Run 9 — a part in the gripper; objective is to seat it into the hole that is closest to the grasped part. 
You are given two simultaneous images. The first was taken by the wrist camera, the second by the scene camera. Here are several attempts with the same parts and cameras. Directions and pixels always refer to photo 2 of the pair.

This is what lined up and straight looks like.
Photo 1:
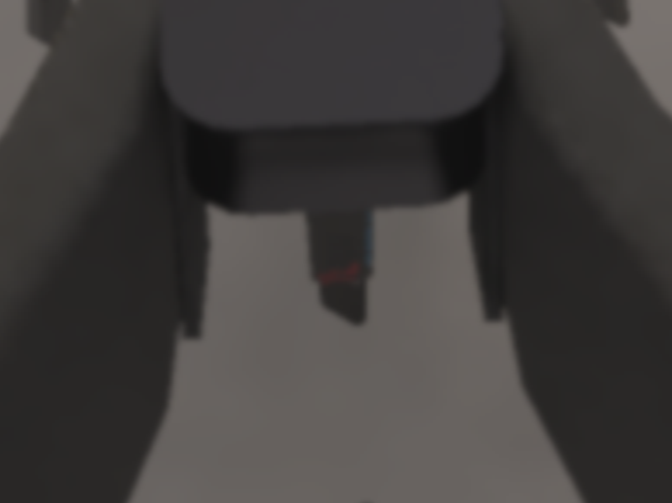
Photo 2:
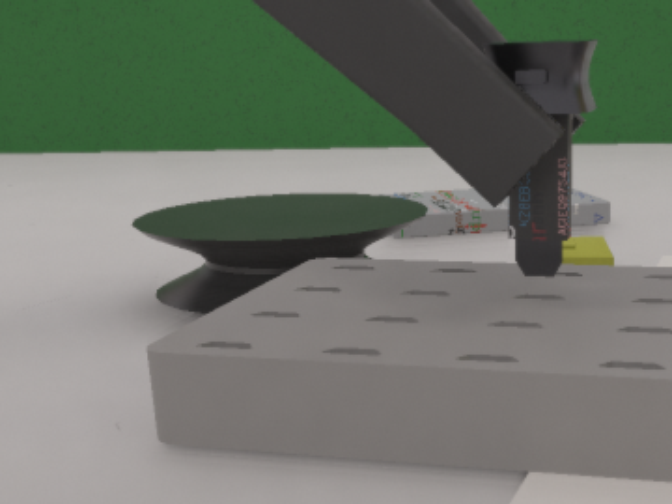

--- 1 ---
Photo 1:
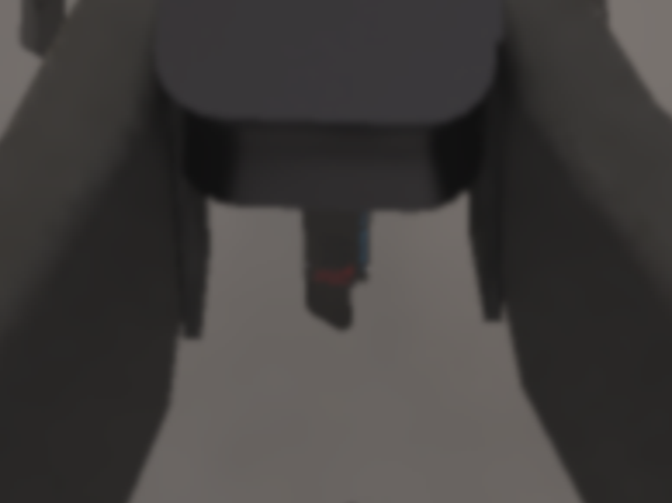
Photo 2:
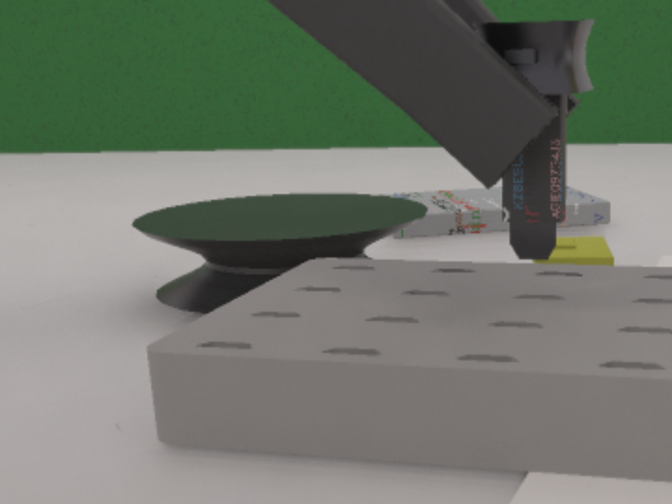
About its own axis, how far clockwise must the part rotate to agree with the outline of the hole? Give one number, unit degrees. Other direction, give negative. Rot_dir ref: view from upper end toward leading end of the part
-5
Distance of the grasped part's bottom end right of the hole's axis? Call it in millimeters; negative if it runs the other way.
-1.4
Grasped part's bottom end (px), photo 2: (534, 259)
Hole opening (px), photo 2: (539, 296)
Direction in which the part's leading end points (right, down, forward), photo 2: [0.03, 0.94, 0.35]

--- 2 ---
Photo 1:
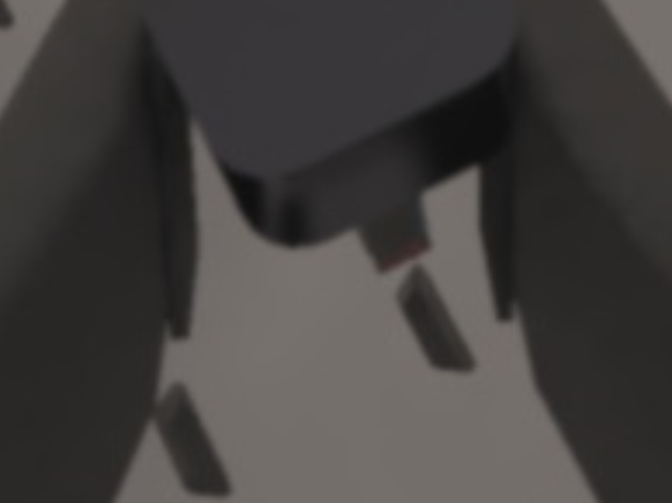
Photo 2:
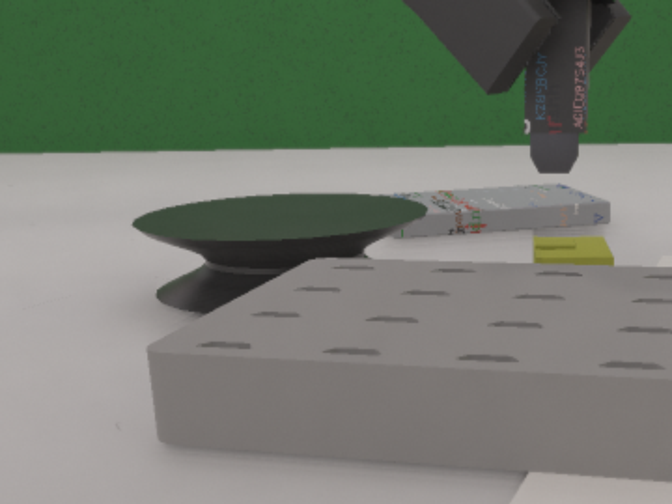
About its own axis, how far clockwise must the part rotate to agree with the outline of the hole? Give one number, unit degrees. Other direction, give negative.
-1
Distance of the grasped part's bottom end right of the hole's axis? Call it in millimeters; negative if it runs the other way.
3.4
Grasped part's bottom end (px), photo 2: (554, 173)
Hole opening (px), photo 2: (539, 296)
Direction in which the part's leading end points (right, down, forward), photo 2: [0.00, 0.97, 0.26]

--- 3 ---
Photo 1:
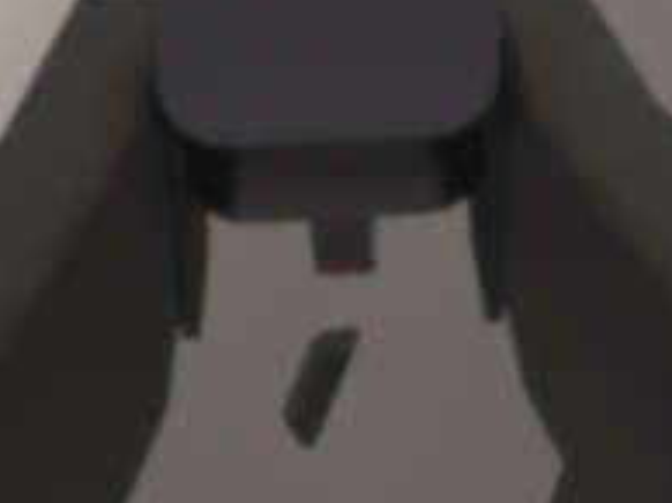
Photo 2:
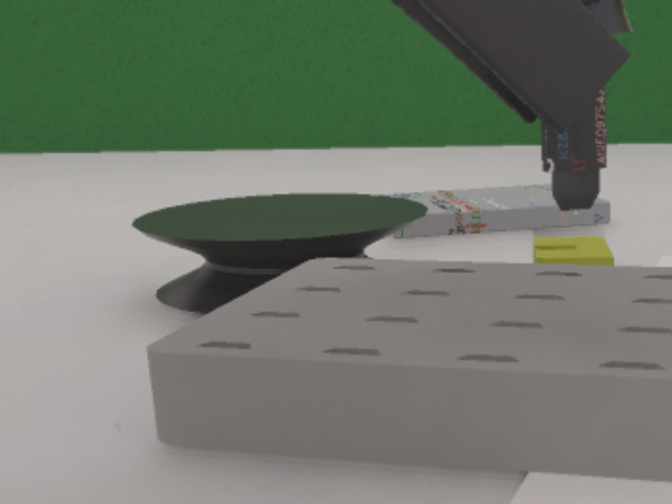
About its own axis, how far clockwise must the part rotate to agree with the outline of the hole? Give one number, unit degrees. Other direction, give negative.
24
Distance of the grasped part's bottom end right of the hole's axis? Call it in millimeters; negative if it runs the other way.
8.3
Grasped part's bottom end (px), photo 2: (575, 209)
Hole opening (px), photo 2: (539, 296)
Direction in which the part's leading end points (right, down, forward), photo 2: [0.06, 0.94, 0.34]

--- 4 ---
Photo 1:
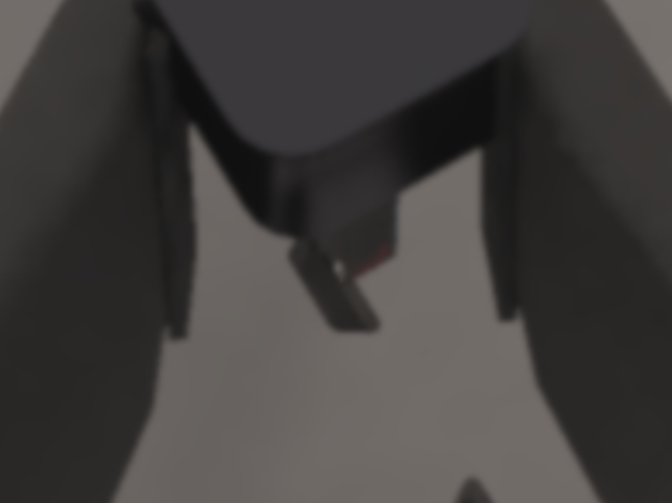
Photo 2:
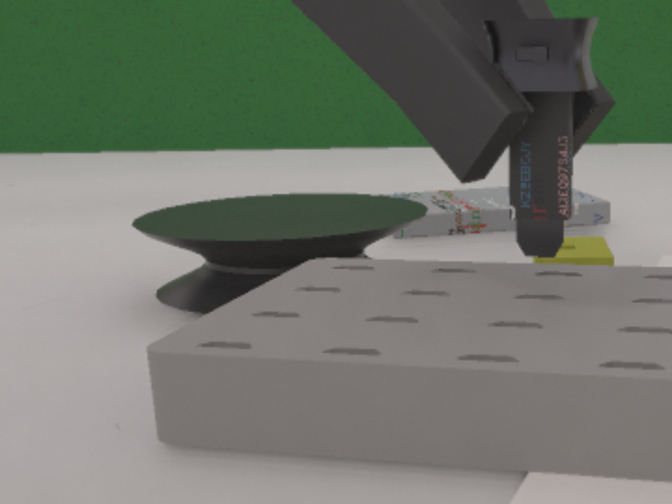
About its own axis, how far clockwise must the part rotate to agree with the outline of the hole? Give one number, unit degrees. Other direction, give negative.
0
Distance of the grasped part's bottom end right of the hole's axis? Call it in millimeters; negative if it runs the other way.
0.2
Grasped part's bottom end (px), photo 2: (540, 256)
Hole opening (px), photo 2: (539, 296)
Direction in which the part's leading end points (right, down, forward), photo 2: [0.03, 0.94, 0.35]

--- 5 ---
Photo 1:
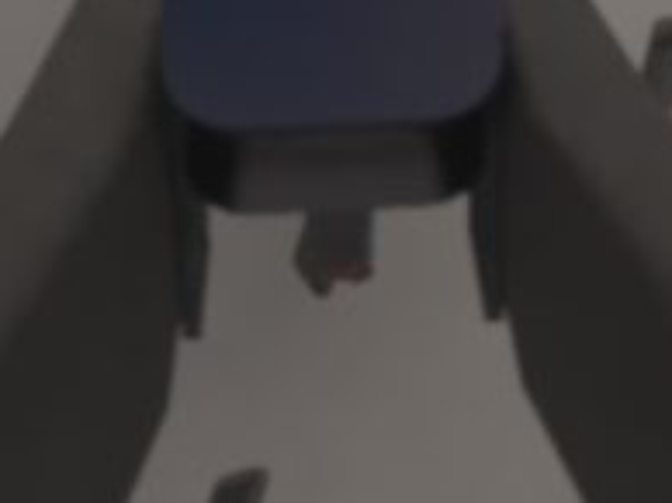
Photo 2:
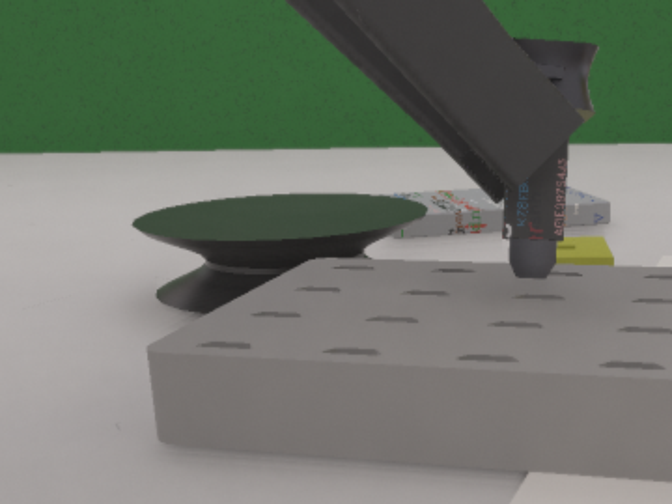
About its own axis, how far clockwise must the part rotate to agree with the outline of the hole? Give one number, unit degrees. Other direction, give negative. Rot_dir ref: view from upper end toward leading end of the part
20
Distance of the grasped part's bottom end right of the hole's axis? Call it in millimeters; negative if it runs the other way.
-2.3
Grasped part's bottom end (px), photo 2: (530, 278)
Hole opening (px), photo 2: (539, 296)
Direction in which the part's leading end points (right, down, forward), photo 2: [-0.04, 0.99, 0.11]
